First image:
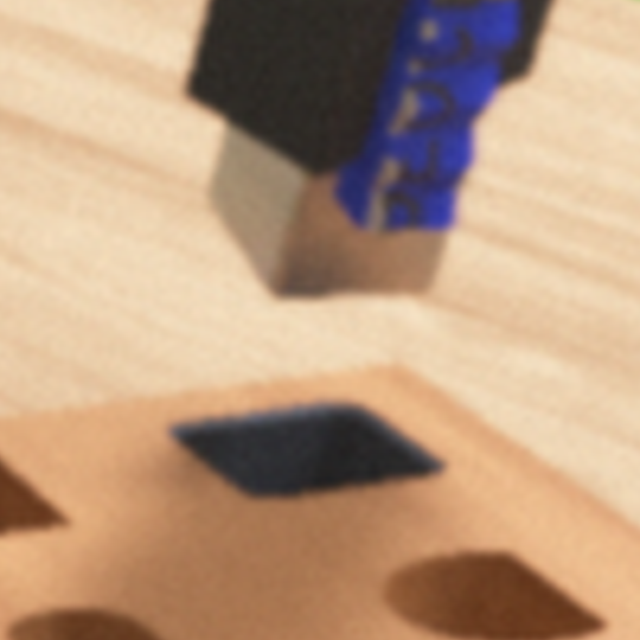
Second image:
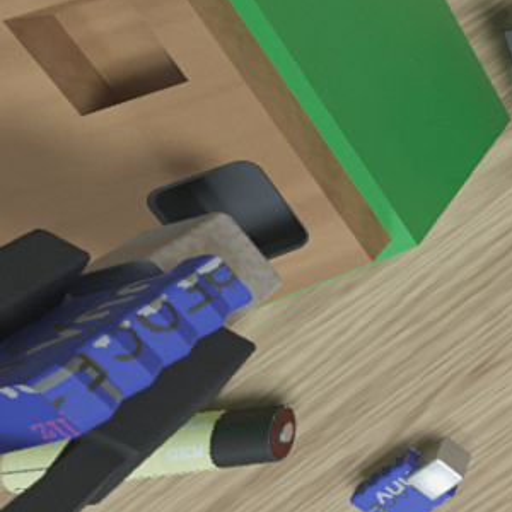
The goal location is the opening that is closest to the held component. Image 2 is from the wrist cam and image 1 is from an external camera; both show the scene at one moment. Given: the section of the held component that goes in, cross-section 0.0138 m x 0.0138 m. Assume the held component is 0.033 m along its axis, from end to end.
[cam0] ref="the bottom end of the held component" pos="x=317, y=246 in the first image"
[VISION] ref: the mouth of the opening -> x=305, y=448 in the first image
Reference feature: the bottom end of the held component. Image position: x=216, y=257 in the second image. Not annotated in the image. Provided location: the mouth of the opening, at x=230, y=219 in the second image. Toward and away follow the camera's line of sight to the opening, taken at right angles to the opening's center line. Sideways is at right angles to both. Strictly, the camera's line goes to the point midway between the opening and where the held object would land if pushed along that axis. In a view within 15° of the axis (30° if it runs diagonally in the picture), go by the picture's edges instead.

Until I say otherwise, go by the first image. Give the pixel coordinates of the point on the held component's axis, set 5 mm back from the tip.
x=333, y=190
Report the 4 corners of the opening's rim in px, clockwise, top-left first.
x=165, y=426, x=351, y=399, x=450, y=471, x=257, y=500
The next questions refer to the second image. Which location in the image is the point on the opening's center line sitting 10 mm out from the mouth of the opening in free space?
x=195, y=243
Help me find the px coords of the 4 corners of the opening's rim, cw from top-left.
x=145, y=197, x=250, y=159, x=309, y=240, x=211, y=277
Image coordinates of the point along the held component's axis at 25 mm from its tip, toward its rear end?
x=46, y=377
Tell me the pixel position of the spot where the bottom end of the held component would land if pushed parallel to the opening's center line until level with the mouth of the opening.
x=264, y=222
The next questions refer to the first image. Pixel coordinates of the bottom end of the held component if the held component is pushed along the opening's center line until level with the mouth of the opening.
x=310, y=426
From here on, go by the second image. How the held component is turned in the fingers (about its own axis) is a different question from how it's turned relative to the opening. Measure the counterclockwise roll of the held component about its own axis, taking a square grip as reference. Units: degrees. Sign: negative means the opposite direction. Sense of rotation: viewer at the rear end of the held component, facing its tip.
-28
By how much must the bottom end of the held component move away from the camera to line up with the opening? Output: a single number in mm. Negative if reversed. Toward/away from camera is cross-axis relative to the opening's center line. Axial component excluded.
3.1
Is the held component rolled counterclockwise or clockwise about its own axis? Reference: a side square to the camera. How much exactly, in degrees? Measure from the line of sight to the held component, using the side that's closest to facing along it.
clockwise, 17°
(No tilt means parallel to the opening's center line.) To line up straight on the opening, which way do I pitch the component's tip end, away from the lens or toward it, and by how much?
Away from the lens, 18°
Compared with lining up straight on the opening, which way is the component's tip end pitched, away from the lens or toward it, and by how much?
Toward the lens, 18°
